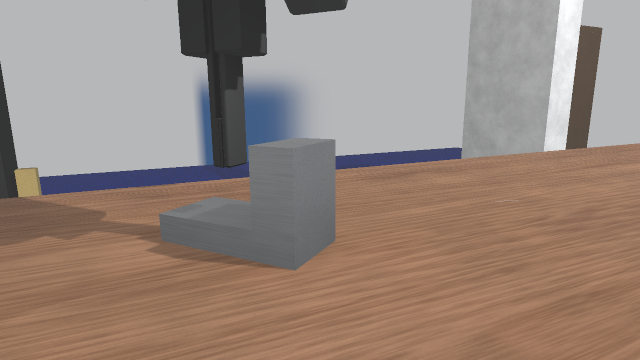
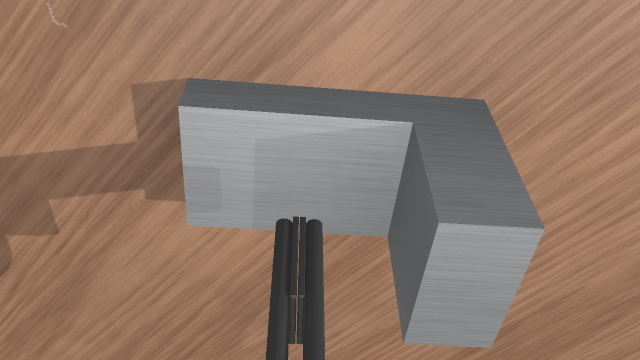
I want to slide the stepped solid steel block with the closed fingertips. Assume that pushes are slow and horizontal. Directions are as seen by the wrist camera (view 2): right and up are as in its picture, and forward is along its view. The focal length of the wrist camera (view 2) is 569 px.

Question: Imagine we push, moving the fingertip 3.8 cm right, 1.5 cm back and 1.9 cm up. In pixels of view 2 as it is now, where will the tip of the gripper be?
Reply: (491, 148)

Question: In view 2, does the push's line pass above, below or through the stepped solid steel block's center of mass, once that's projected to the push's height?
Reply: Above it

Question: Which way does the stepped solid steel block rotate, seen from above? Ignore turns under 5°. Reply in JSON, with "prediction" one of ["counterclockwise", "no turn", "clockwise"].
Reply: {"prediction": "clockwise"}

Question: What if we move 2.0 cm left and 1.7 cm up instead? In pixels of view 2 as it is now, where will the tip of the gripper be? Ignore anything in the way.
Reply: (206, 165)

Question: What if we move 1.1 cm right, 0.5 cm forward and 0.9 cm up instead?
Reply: (348, 200)

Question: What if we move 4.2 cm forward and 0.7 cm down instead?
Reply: (304, 250)

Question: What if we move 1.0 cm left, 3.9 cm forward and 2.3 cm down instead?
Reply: (267, 305)

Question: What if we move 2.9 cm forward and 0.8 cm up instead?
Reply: (302, 200)

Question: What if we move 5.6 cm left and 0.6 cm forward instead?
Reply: (56, 237)

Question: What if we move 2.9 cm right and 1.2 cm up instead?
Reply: (430, 188)
